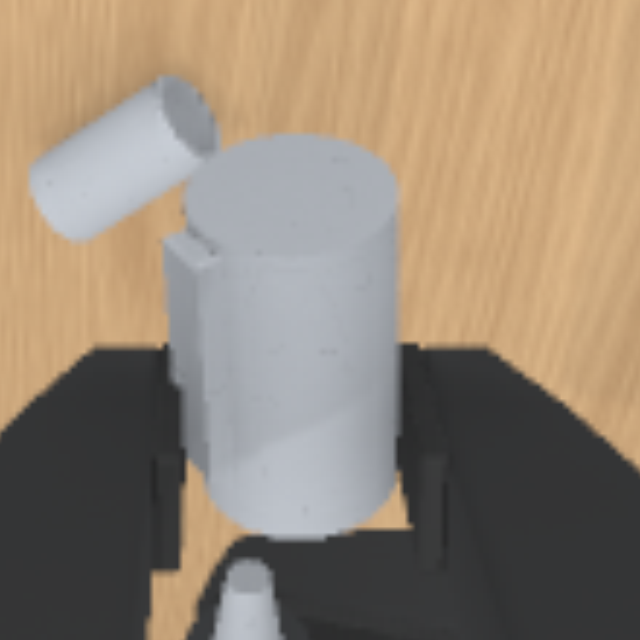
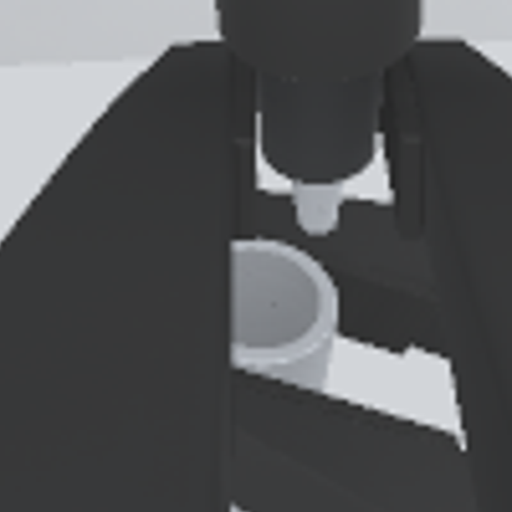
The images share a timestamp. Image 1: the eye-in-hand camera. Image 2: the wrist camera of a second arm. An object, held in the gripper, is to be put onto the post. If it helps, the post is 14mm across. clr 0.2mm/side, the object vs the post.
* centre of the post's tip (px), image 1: (248, 577)
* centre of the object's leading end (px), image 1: (300, 473)
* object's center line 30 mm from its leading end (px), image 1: (291, 216)
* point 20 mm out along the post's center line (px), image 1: (250, 434)
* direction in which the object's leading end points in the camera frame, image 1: [0.06, 0.79, 0.62]
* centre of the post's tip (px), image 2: (317, 220)
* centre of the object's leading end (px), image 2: (256, 297)
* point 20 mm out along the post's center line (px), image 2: (316, 343)
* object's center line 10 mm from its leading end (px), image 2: (249, 355)
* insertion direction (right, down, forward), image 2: [-0.03, -0.81, -0.58]
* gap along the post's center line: 7 mm
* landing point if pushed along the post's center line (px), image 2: (256, 252)
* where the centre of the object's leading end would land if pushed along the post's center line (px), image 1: (298, 521)
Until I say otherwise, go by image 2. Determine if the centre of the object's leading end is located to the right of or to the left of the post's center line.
left
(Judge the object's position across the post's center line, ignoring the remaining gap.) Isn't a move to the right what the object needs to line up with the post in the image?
Yes
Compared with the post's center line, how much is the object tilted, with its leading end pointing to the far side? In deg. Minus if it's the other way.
-3
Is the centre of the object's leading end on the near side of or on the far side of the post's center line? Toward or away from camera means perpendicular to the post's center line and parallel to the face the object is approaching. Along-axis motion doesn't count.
near side
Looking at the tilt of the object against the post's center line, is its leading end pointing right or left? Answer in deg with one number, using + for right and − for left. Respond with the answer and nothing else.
6
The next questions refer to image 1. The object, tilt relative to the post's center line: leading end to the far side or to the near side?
near side
